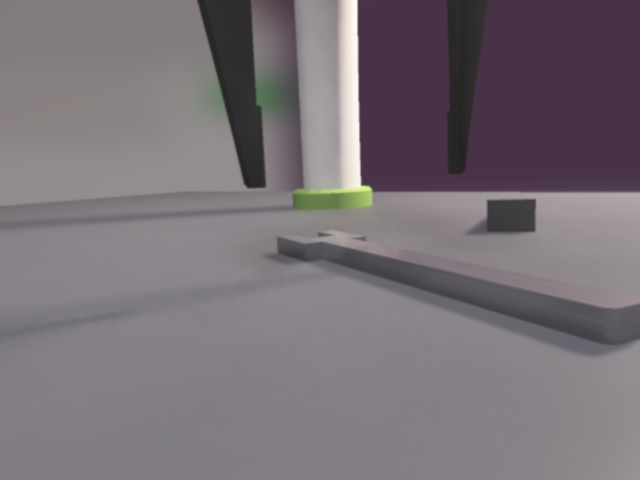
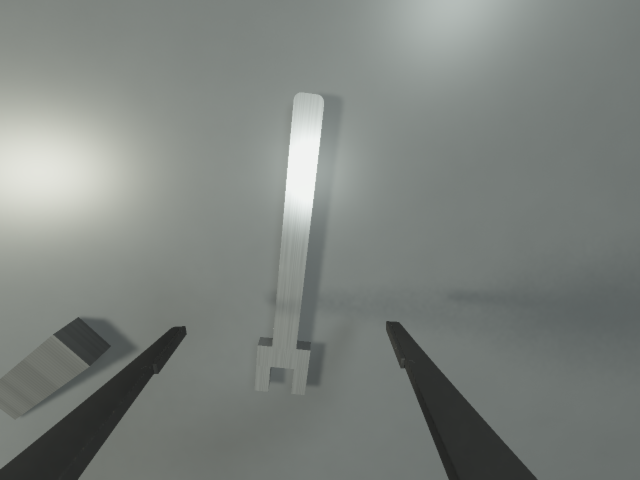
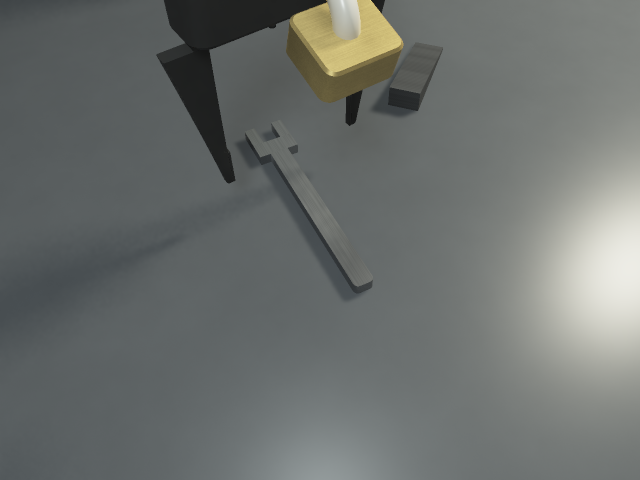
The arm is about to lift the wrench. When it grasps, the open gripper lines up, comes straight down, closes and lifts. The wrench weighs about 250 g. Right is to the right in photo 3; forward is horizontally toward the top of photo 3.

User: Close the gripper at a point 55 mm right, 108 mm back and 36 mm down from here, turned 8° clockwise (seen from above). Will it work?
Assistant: No
